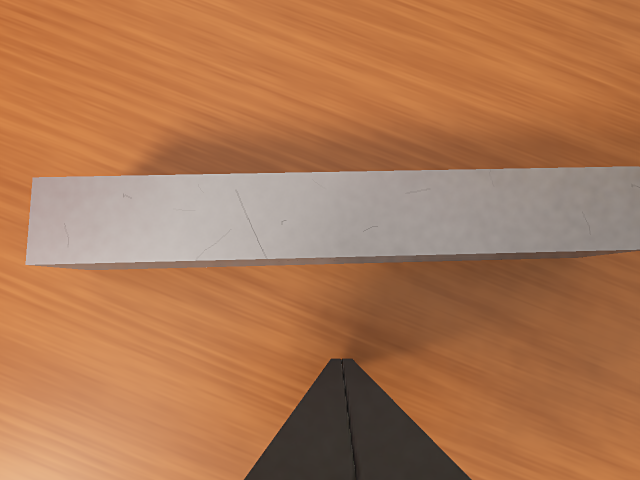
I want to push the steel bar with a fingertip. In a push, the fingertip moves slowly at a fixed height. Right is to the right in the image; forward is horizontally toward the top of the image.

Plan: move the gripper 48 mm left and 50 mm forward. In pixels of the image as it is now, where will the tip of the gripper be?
(204, 217)

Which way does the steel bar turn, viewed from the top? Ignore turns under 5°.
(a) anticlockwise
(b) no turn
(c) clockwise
c

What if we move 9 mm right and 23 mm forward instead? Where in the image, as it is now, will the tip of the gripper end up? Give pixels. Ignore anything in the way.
(365, 295)
